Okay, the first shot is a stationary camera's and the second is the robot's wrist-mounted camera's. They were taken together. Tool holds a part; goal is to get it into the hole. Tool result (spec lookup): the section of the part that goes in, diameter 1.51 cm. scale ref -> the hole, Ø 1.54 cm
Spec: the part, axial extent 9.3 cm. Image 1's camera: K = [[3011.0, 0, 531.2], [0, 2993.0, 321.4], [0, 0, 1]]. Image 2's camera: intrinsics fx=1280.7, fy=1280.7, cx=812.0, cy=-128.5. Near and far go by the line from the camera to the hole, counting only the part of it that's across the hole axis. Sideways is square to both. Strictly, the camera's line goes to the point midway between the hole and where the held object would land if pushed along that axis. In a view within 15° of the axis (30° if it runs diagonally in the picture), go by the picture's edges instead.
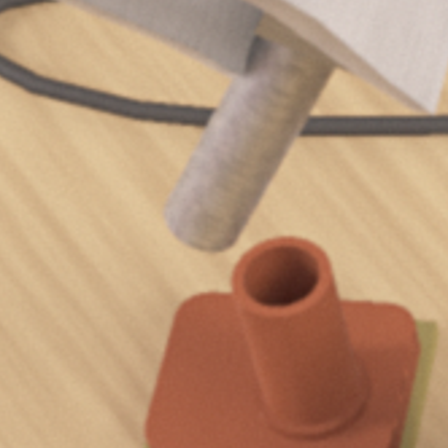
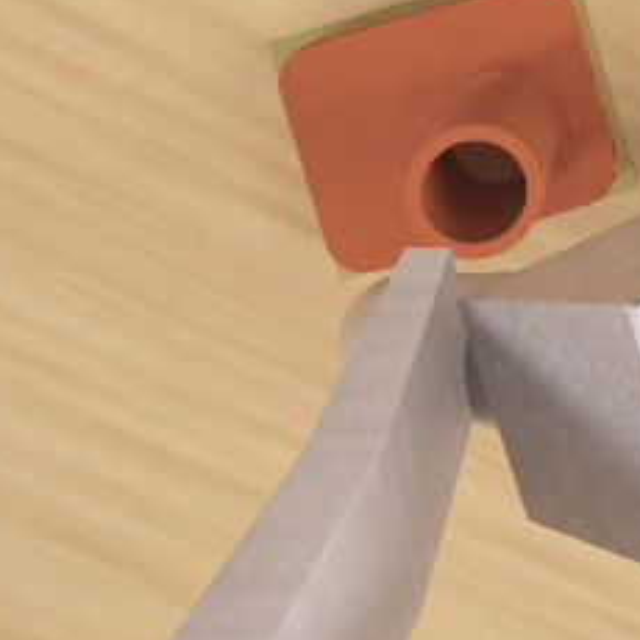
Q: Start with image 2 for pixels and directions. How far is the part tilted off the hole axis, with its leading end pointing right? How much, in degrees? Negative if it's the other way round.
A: -16
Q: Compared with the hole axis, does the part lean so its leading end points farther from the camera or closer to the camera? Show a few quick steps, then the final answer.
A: Leading end at [395, 337]
50 mm back along its center line: [548, 353]
If it were straight, that would be at [295, 546]
The difference has a component of 234.9 px closer to the camera
At about 11.13 px/mm, that's 234.9 / 11.13 = 21.1 mm
Its tail end leans asin(21.1 / 50) = 25° that way, so its leading end points farther from the camera
=> farther
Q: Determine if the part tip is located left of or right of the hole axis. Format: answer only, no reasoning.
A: left
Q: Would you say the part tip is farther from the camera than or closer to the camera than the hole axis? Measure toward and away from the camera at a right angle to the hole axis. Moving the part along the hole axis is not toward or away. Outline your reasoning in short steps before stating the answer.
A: Image 2: leading end at [395, 337], hole at [474, 192]
Image 1: leading end at [198, 227], hole at [281, 276]
Let g be the gap along the axis, d the offset away from image 2's camera, and s the offset to the right in image 2
s ≈ -1.5 mm
In image 2 it looks 19.7 mm out along the axis: 0.27 g + 0.96 d + 0.01 s = 19.7
In image 1 it looks 12.9 mm out along the axis: 0.63 g - 0.34 d - 0.7 s = 12.9
Solving: g = 26.0 mm, d = 13.2 mm
=> farther
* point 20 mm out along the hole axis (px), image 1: [264, 212]
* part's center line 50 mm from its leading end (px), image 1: [294, 53]
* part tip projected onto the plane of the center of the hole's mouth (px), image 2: [426, 271]
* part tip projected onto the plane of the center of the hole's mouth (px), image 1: [223, 310]
